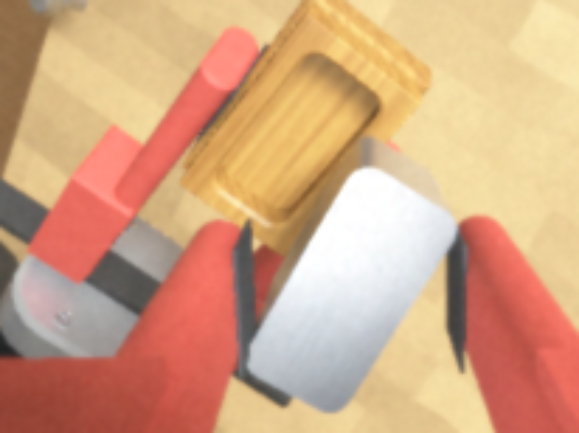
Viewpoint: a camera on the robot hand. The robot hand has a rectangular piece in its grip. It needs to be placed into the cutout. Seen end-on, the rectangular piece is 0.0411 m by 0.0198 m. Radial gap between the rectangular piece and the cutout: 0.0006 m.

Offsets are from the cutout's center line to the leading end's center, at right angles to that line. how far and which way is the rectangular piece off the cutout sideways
17.5 mm right

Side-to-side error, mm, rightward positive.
17.5 mm

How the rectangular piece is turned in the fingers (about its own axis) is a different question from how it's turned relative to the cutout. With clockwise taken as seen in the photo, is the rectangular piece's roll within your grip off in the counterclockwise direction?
No

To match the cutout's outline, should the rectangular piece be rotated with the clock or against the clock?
with

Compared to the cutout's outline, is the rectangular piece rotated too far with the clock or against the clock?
against

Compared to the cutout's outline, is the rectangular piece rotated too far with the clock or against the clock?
against

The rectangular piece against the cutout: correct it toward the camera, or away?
toward the camera

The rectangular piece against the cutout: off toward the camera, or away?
away

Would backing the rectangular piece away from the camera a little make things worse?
Yes

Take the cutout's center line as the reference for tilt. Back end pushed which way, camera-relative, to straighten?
Away from the camera.
